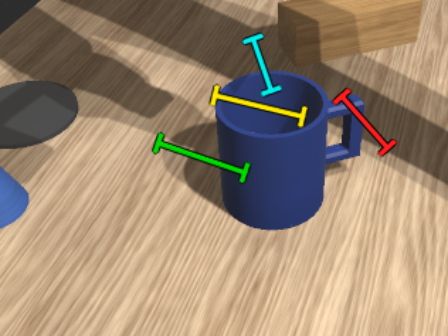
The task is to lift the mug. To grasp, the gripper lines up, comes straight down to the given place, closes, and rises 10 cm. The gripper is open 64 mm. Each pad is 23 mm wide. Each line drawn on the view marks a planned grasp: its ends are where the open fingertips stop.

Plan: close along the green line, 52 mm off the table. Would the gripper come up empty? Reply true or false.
true
